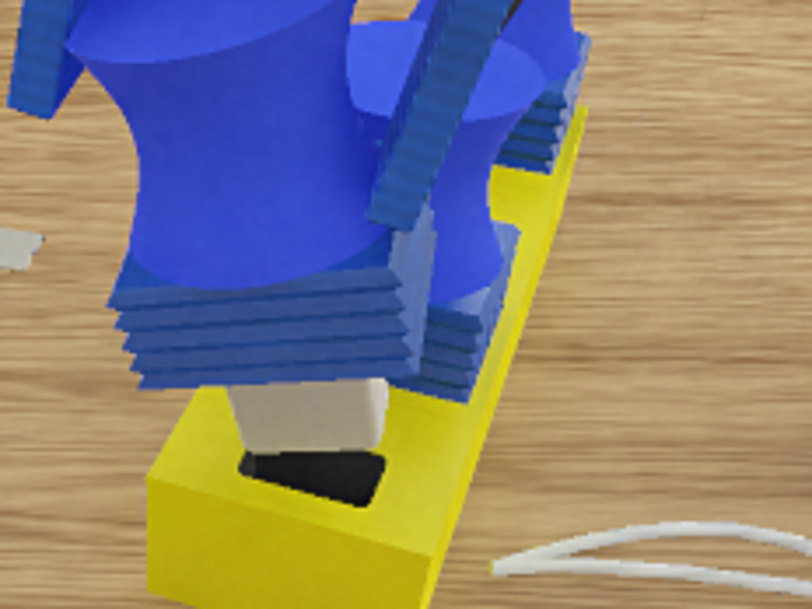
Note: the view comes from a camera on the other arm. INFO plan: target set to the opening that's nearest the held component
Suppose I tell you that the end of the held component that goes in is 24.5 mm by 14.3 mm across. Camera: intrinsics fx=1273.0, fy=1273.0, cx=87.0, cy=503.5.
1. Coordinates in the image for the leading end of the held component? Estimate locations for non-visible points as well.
(316, 423)
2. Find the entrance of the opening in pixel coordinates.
(312, 465)
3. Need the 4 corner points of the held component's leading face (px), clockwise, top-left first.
(258, 400), (386, 394), (378, 449), (246, 453)
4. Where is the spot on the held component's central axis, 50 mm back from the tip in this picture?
(257, 188)
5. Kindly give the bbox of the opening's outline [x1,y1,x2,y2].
[233, 423, 390, 510]
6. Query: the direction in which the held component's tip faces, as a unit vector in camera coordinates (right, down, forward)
[0.30, 0.67, 0.68]
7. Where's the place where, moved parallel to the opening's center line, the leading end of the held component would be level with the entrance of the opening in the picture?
(311, 465)
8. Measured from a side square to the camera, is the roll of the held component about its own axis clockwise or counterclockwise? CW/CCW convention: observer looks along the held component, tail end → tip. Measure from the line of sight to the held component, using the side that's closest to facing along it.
clockwise
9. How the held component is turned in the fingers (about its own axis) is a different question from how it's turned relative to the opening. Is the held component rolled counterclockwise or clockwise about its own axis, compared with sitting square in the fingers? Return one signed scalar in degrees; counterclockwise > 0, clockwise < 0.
+2
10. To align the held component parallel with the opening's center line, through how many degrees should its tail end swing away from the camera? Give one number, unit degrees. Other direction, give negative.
+4
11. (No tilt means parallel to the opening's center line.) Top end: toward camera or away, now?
toward
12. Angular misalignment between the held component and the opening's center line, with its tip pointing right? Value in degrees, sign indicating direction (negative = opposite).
+15
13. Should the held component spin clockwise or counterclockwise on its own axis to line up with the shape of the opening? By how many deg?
clockwise, 9 degrees
